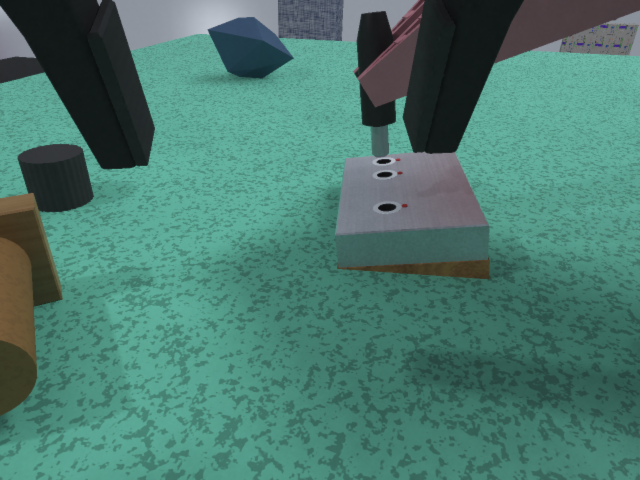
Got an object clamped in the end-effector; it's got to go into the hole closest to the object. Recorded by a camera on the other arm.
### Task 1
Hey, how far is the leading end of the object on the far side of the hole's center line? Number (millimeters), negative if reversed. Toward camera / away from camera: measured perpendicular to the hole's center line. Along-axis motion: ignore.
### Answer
0.4

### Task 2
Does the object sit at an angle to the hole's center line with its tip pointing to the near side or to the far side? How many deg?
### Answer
Near side, 2 deg
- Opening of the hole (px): (387, 207)
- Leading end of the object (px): (380, 155)
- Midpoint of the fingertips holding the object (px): (363, 88)
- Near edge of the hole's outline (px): (387, 211)
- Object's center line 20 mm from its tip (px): (377, 92)
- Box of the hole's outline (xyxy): [378, 203, 396, 211]
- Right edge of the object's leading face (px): (386, 155)
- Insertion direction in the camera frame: [0.13, 0.87, 0.48]
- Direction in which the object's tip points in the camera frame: [0.11, 0.89, 0.45]
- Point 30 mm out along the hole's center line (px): (382, 121)
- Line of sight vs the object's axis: 73 deg
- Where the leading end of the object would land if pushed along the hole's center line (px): (383, 207)
